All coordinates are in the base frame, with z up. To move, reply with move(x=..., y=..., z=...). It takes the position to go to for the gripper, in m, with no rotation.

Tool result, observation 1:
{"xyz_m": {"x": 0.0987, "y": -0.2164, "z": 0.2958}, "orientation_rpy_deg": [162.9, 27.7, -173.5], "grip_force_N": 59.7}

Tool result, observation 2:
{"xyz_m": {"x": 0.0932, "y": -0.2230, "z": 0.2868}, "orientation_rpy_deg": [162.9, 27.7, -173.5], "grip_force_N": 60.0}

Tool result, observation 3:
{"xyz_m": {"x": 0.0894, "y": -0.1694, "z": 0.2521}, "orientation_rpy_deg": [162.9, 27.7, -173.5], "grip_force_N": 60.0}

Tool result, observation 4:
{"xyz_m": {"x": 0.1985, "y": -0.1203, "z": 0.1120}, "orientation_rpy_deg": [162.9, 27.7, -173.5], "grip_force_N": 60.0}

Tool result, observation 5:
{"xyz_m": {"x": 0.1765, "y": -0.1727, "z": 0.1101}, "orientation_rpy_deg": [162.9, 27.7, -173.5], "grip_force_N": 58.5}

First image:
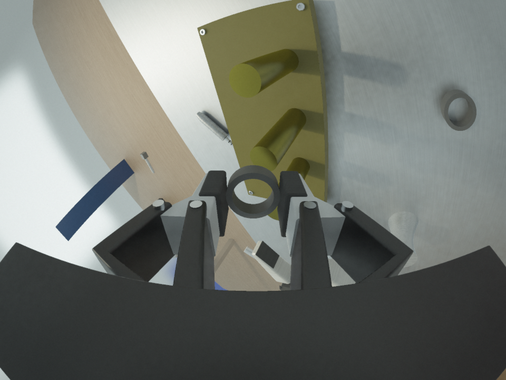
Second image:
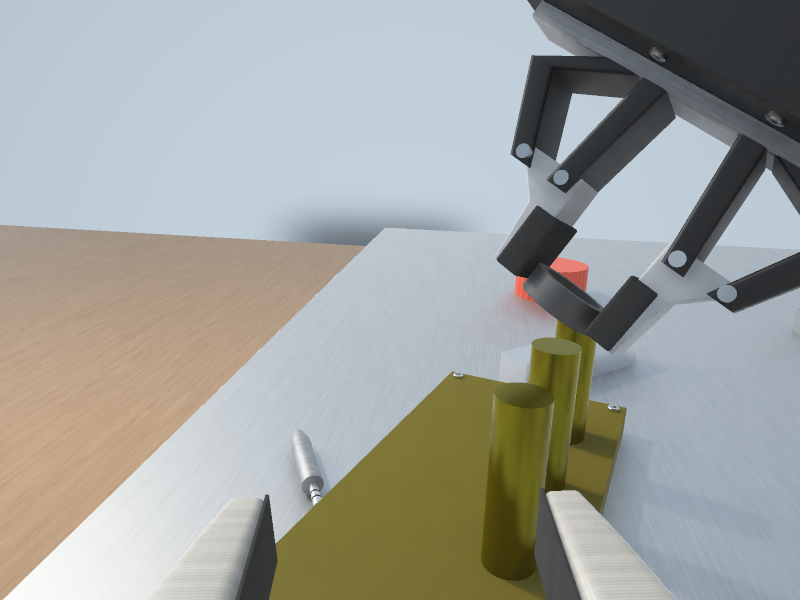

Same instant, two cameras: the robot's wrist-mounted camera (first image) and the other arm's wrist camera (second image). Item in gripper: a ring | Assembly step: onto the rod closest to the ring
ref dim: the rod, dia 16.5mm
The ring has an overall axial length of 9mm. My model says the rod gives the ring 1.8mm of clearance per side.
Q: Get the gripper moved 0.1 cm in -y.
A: move(x=0.1765, y=-0.1737, z=0.1101)
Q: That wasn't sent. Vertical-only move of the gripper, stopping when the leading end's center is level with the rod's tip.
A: move(x=0.1765, y=-0.1727, z=0.0952)
